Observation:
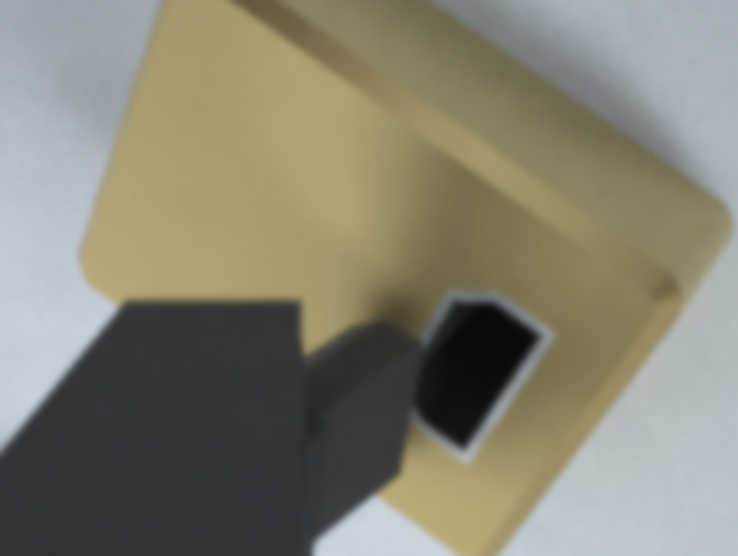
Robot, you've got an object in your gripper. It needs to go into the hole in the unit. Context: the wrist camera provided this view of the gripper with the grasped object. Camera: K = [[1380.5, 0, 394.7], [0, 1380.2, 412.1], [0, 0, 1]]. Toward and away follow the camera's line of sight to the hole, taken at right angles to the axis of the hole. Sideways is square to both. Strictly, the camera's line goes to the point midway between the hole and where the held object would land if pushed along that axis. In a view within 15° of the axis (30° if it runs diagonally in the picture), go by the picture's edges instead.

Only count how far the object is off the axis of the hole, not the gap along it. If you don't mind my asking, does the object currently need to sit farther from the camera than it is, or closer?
closer
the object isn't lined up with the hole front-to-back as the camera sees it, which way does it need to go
forward, toward the camera
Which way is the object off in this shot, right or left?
It's off to the left.
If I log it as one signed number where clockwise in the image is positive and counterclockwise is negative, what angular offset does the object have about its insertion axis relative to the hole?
-17°
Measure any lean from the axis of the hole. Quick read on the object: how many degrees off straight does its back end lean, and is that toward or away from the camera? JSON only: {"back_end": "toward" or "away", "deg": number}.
{"back_end": "away", "deg": 6}
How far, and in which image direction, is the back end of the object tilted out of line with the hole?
8° to the left
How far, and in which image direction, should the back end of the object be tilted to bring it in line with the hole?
8° to the right
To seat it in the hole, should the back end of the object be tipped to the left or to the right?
right
